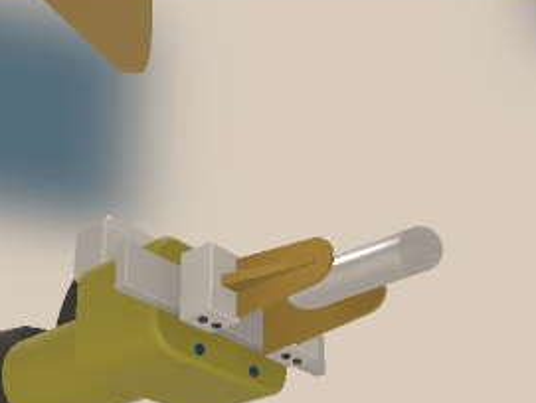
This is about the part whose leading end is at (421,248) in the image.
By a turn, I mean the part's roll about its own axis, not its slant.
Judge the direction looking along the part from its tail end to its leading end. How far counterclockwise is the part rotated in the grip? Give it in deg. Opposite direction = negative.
-29

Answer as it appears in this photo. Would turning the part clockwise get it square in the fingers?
yes
